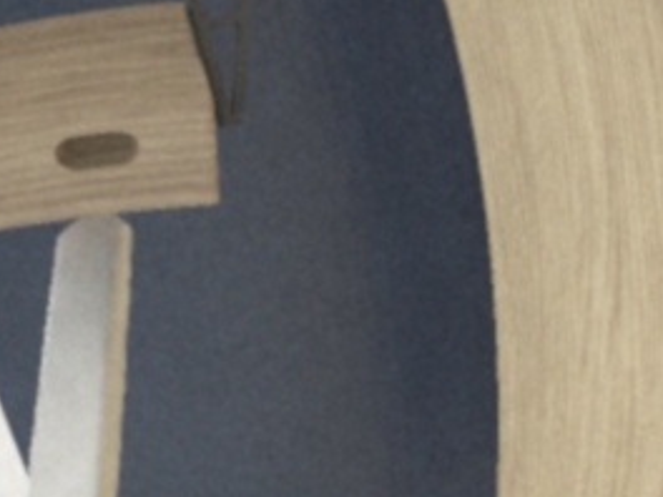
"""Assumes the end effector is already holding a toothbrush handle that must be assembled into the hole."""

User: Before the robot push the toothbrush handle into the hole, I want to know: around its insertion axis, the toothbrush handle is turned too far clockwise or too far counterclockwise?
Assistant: Too far counterclockwise
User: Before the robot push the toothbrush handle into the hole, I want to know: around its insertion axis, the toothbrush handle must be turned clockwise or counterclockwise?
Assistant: Clockwise
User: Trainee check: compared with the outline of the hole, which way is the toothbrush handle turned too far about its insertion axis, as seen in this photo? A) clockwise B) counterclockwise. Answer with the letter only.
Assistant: B
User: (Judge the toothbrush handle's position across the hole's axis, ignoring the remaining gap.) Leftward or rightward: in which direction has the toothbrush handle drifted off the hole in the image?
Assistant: Leftward
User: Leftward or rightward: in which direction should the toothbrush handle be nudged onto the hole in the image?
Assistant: Rightward
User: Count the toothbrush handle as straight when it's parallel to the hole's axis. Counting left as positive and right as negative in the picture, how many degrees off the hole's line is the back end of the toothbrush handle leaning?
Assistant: 5.2°
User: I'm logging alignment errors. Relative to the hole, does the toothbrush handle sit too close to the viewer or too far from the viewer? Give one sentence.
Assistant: It sits too far from the viewer.
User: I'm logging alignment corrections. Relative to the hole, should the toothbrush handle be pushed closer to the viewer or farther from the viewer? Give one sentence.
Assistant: It should be pushed closer to the viewer.
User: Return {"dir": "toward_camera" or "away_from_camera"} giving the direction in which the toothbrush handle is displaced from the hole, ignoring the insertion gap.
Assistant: {"dir": "away_from_camera"}
